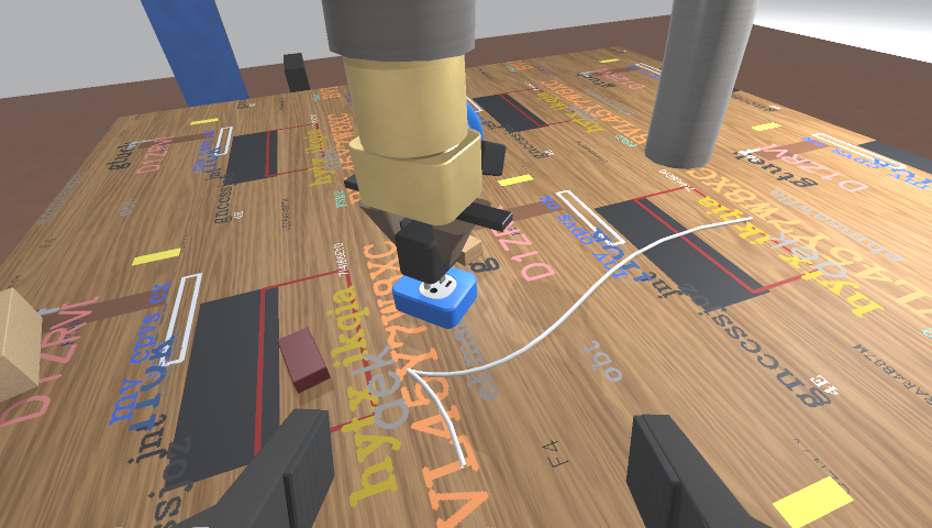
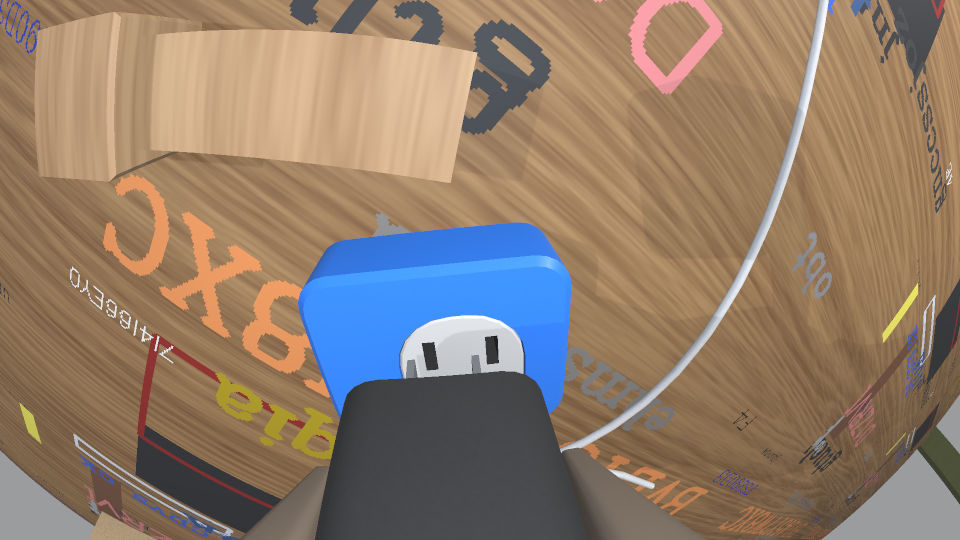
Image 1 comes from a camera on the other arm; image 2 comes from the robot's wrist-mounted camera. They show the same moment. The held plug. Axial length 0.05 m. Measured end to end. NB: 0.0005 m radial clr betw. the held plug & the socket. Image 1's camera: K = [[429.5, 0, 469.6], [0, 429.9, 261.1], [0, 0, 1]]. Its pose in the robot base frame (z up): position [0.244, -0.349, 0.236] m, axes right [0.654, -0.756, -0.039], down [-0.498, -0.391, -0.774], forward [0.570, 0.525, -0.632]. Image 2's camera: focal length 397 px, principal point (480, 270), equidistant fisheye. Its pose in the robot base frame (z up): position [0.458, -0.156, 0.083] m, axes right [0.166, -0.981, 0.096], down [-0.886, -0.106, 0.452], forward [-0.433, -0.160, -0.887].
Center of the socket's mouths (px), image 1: (437, 285)
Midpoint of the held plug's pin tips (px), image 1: (431, 283)
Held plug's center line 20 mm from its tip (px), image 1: (429, 262)
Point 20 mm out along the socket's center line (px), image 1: (435, 265)
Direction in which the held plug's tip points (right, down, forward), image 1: [0.03, 0.79, 0.61]
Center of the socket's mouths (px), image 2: (463, 372)
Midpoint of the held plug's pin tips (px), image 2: (446, 387)
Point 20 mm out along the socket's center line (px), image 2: (470, 446)
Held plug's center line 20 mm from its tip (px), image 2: (449, 462)
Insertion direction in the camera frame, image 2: [-0.10, -0.45, 0.89]
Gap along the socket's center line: 2.2 mm
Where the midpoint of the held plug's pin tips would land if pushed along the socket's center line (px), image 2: (446, 379)
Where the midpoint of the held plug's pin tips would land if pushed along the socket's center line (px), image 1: (432, 285)
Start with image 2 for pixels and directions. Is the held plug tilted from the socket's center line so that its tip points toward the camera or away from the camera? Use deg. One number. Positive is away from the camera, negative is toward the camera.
1
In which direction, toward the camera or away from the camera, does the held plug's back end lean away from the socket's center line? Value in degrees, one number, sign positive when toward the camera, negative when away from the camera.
1
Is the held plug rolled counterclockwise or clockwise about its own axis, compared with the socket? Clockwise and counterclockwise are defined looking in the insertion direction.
Clockwise
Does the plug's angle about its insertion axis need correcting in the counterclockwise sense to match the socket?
Yes.
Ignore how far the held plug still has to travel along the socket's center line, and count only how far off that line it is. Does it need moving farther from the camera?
No.
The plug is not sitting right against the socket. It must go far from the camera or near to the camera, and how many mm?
Near to the camera, by 1.9 mm.
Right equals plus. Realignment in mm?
3.8 mm
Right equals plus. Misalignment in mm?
-3.8 mm
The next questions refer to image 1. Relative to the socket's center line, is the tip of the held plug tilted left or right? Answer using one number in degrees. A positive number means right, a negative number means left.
-1
